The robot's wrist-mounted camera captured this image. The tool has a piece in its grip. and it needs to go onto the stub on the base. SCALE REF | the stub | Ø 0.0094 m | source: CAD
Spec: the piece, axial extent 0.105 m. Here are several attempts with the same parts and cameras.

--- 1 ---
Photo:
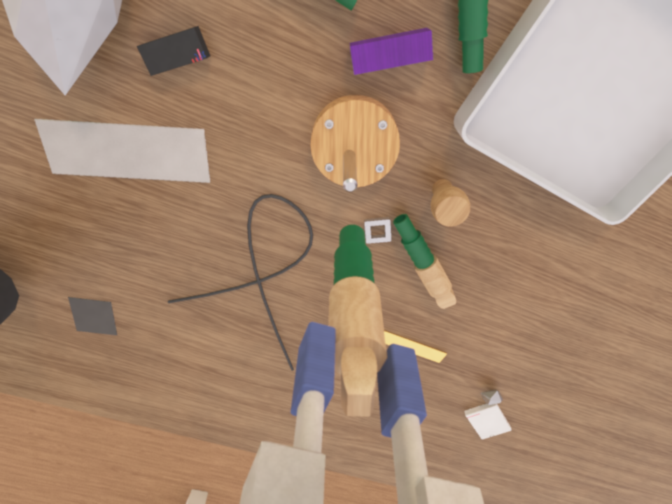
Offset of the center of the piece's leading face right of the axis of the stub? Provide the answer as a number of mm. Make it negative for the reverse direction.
+0.2

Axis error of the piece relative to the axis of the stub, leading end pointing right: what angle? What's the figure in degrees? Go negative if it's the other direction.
0

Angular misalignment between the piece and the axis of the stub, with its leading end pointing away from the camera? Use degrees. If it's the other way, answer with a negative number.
-1

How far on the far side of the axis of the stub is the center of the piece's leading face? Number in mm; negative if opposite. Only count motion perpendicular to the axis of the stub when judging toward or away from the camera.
+2.7

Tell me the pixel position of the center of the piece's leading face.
(352, 235)

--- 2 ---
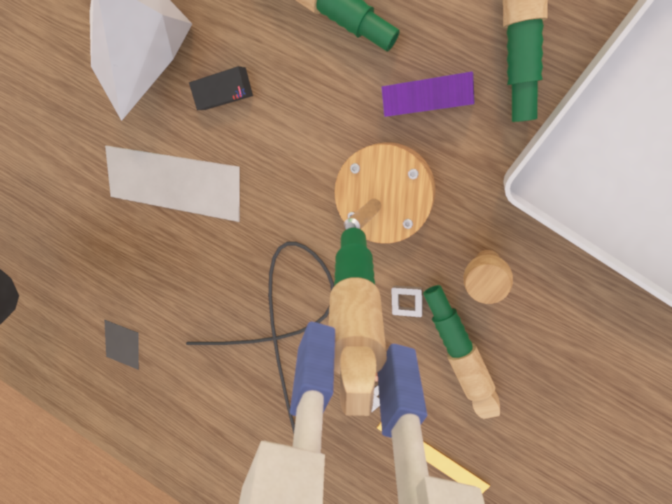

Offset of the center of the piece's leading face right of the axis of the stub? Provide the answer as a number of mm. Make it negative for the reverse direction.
+3.8

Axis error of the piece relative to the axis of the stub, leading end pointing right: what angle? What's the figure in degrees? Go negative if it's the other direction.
-17

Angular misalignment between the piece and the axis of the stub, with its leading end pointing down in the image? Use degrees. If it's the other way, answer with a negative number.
-13

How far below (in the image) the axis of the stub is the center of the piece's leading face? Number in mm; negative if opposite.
+3.6

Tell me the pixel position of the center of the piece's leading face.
(353, 238)

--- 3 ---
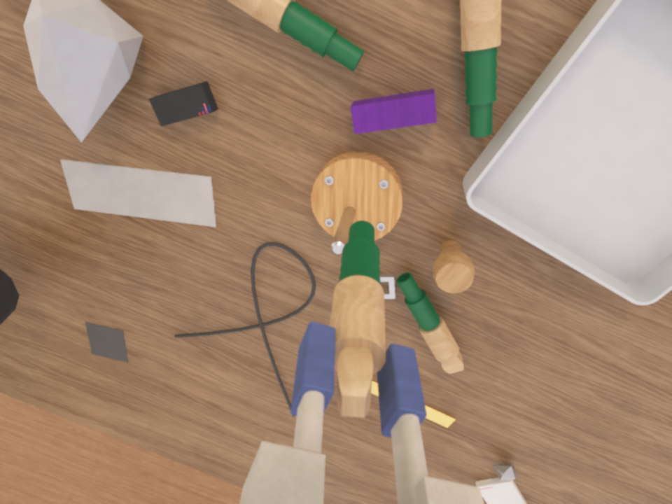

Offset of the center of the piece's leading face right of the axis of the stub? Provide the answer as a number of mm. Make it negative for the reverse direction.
+10.4

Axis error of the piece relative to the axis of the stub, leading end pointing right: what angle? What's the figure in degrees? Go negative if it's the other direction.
-6

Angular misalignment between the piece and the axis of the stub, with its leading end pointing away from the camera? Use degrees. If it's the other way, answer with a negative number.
-4

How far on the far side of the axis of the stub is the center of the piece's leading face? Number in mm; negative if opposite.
-29.7

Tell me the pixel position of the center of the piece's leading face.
(362, 231)

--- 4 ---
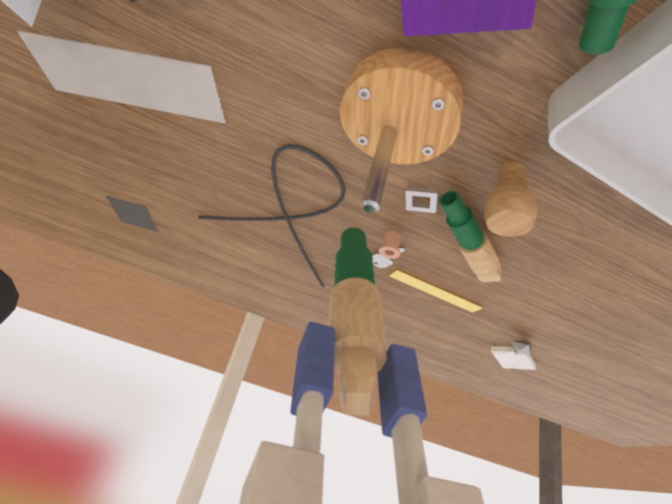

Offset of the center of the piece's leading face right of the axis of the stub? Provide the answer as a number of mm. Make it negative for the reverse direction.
-4.1

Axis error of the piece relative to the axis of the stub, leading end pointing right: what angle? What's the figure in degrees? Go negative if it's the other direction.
-9

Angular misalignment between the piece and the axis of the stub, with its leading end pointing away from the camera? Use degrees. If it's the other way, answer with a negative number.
+28

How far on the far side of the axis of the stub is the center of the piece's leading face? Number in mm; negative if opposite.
+20.7

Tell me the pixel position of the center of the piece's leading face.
(353, 238)

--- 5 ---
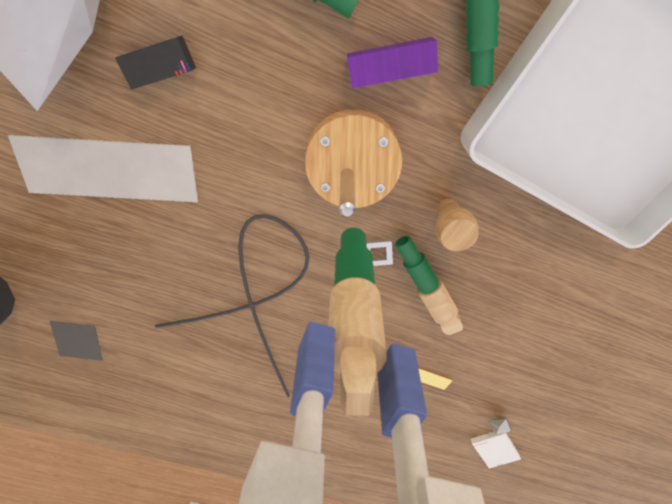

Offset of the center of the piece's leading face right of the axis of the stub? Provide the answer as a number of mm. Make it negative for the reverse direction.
+3.1

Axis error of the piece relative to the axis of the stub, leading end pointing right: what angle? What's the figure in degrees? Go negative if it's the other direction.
0

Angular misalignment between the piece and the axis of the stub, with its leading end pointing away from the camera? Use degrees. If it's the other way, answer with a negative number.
0

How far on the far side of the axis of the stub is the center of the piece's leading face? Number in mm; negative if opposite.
+3.4

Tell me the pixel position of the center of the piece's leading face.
(353, 238)

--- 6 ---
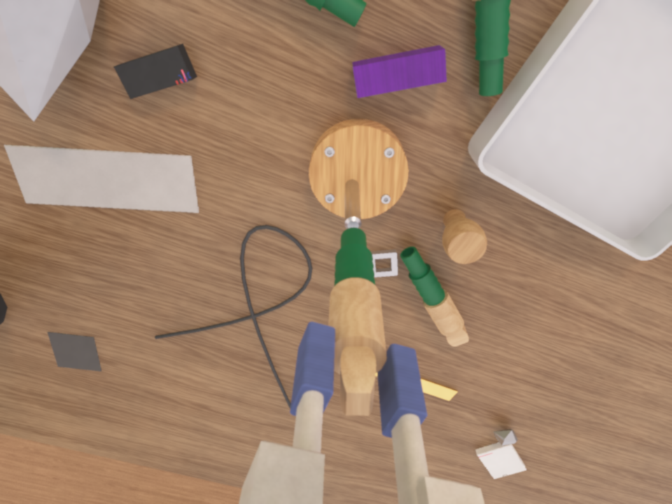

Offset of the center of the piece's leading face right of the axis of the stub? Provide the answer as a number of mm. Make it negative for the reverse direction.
0.0

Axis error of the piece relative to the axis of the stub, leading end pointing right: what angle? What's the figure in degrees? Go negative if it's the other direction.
0

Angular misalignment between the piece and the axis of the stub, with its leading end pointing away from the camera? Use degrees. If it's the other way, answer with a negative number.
0

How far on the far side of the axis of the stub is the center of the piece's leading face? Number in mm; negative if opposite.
0.0

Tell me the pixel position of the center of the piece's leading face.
(353, 238)

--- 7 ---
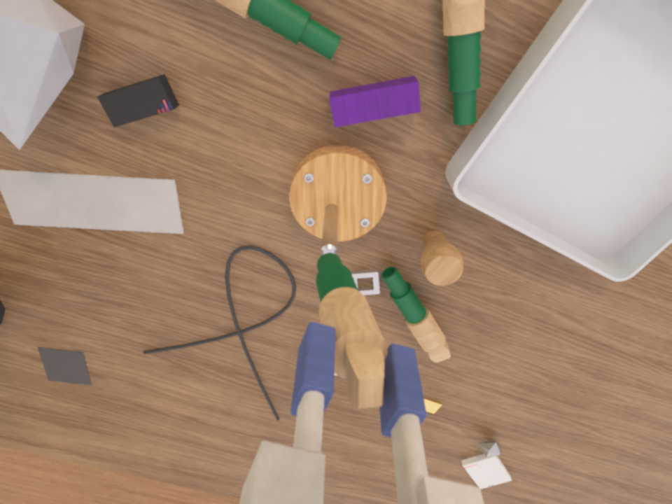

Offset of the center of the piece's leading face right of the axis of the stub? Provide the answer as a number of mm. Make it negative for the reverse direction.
+0.5

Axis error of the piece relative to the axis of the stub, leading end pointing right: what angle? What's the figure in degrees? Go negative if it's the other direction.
-9

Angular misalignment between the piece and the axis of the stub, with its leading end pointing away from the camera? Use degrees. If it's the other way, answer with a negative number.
+11

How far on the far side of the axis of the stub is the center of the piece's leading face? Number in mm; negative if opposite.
-1.5

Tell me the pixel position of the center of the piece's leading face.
(329, 264)
